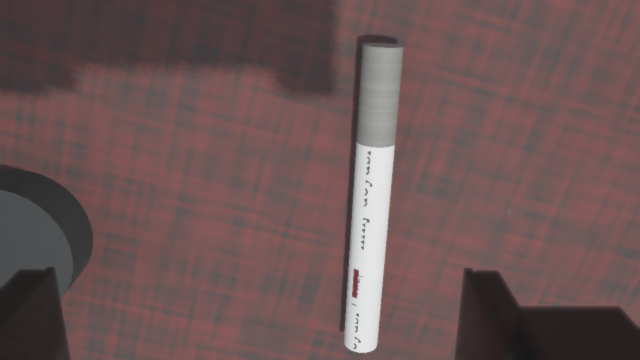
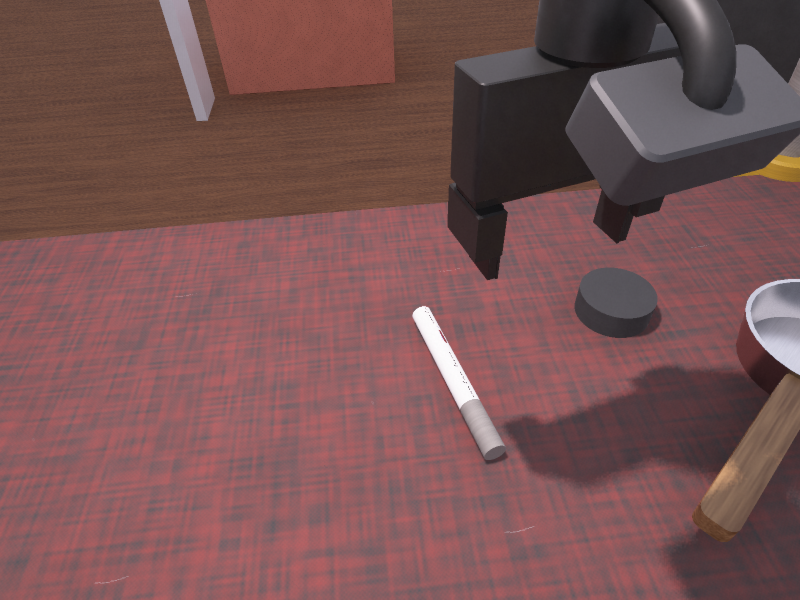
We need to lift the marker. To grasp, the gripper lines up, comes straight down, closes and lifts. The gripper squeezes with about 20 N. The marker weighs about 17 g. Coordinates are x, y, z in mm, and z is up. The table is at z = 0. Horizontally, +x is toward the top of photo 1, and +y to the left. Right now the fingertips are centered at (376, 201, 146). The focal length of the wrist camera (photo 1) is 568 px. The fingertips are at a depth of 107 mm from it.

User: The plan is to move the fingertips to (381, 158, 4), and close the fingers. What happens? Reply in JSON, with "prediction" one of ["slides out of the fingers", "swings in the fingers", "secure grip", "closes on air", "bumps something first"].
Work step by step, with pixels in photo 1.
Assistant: Open fingertips: (304, 114) and (480, 115)
Their height above the table: 4 mm
Way in: clear.
The fingers overlap it by 12 mm from their tips.
Width at the pads: 18 mm
Once gripped, the pads press on it head-on.
Weight: about 17 g
Center of mass: (370, 207), 37 mm horizontally from the middle of where it's gripped
The pads can hold that.
Answer: {"prediction": "secure grip"}

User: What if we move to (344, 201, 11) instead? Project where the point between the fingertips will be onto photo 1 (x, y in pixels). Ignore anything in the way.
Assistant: (292, 203)
